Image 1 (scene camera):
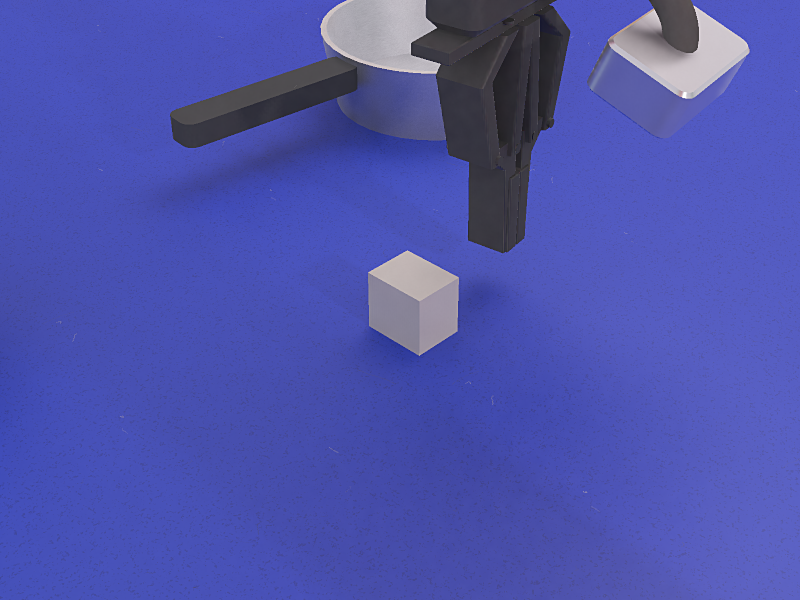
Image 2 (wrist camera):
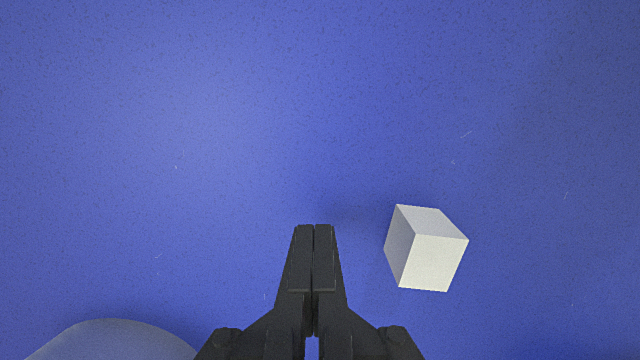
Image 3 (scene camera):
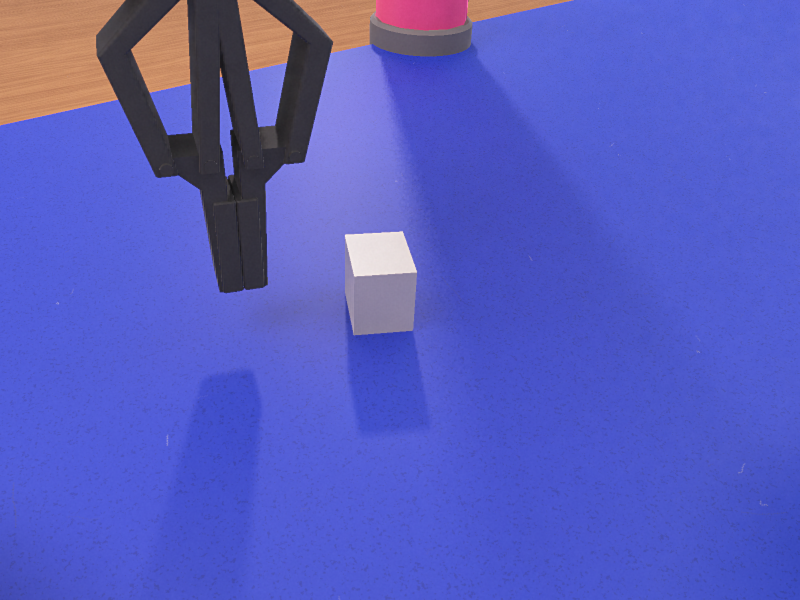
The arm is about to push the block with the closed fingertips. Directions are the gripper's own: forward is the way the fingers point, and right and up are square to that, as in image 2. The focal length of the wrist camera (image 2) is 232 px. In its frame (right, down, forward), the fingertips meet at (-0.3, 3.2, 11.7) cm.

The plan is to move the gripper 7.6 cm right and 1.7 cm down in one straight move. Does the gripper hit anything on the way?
Yes
